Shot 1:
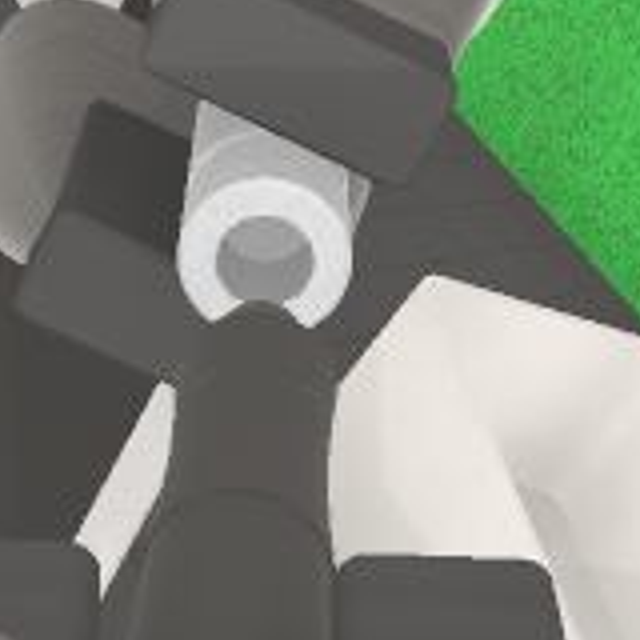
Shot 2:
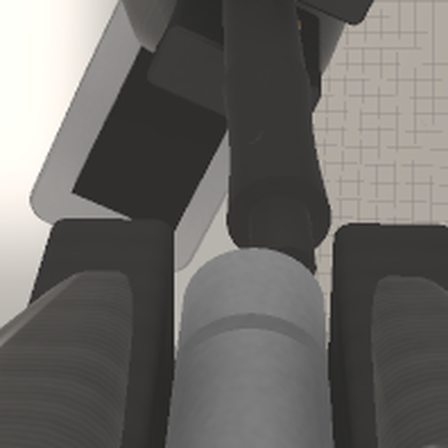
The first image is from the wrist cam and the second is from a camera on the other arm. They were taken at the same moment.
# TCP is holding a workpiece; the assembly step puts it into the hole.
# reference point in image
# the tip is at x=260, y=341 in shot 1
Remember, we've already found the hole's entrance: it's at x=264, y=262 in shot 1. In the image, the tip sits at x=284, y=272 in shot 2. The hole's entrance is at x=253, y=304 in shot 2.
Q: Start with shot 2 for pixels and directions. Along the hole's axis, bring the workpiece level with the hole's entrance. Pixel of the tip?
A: x=284, y=316

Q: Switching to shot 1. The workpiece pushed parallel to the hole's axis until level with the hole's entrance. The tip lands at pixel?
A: x=262, y=301

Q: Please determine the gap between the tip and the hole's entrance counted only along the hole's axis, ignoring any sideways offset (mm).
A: 6 mm

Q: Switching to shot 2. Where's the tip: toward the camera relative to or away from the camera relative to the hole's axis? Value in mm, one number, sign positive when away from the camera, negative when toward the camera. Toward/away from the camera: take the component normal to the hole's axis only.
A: +1

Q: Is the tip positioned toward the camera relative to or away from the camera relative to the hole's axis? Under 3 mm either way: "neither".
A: neither

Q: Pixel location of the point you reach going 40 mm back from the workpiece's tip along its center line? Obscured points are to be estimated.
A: x=262, y=39

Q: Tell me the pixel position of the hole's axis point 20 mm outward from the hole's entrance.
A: x=257, y=166

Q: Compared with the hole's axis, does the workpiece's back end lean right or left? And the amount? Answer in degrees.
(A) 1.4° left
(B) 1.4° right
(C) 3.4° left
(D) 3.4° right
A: C

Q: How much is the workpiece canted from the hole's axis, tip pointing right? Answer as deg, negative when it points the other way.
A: +3.4

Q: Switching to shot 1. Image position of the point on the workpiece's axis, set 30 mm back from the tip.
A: x=235, y=590

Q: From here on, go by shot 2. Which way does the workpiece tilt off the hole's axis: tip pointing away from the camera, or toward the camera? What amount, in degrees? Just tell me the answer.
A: away, 3.2°

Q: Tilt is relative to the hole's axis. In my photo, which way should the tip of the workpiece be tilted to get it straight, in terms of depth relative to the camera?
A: Toward the camera

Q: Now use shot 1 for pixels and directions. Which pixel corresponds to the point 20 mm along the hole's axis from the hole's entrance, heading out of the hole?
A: x=258, y=418

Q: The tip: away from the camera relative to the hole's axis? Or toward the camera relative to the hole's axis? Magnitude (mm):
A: away, 3 mm
